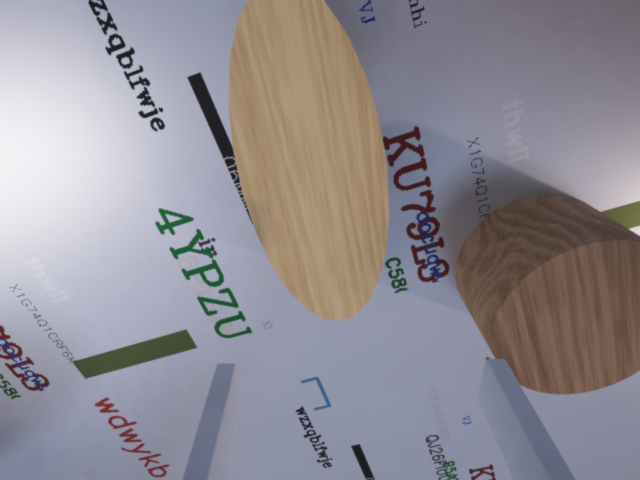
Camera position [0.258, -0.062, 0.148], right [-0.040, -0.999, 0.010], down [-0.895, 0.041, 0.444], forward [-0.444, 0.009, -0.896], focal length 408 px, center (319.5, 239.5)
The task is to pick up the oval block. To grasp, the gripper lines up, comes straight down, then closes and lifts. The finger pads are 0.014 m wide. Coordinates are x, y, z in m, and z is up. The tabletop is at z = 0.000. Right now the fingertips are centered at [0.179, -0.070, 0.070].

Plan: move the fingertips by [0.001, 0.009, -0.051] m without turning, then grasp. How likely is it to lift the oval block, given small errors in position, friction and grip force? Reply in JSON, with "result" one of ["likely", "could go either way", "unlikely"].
{"result": "likely"}

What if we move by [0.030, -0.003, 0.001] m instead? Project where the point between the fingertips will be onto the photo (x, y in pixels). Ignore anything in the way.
[375, 284]

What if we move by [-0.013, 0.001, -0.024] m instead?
[349, 353]

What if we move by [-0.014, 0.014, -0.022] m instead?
[310, 363]

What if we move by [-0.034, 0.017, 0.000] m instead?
[302, 467]

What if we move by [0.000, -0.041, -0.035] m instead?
[473, 297]
